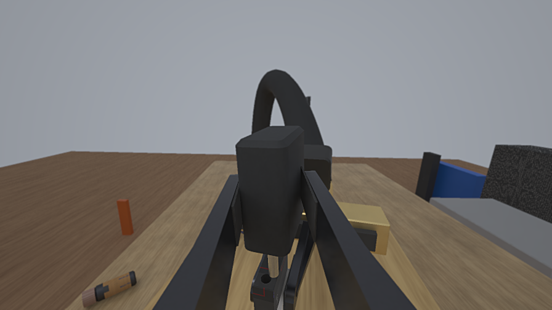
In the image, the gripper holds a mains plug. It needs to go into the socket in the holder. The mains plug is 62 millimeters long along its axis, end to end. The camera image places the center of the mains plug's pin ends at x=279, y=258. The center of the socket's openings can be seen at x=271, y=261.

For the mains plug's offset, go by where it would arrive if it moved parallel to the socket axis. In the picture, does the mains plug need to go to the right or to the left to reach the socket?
It needs to go to the left.

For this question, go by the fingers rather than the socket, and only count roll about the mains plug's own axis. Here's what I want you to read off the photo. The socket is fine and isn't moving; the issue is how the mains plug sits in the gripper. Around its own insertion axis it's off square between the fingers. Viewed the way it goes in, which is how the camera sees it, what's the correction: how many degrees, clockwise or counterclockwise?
19 degrees counterclockwise

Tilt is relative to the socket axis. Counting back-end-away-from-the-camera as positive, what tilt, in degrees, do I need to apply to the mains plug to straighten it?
-3 degrees

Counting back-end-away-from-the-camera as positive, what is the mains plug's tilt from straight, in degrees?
3 degrees

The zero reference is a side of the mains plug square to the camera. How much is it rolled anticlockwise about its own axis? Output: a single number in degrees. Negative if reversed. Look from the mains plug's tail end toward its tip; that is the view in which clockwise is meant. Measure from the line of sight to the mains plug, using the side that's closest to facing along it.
-17

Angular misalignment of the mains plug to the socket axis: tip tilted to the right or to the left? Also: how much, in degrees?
1° right

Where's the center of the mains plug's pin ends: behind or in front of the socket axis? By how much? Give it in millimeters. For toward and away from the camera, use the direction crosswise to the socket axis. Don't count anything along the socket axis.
1.1 mm in front

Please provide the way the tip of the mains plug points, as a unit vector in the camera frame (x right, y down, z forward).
[0.04, 0.96, 0.27]

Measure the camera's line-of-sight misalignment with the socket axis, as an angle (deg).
43

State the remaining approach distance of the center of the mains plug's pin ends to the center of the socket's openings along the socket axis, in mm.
3.0 mm

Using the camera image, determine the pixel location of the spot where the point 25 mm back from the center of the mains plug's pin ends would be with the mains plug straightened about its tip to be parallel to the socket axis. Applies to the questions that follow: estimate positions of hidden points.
x=278, y=214

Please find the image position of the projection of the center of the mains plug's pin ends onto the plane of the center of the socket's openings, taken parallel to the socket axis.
x=279, y=263
